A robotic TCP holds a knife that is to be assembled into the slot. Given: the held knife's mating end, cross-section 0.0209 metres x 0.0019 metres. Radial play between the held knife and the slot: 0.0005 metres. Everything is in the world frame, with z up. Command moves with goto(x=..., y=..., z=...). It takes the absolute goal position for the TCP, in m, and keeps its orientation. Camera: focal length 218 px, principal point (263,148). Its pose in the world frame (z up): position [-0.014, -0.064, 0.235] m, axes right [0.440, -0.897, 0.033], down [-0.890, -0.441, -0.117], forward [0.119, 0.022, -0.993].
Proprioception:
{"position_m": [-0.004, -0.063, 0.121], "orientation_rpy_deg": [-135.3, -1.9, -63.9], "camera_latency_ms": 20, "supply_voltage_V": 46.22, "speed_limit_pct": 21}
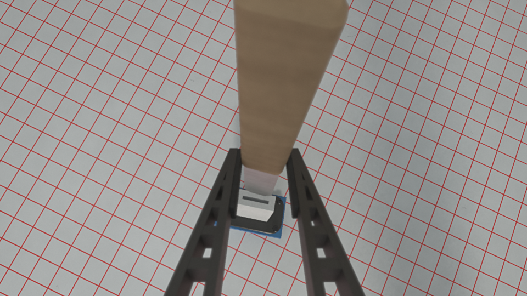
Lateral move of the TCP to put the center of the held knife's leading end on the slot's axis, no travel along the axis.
goto(x=-0.007, y=-0.063, z=0.122)
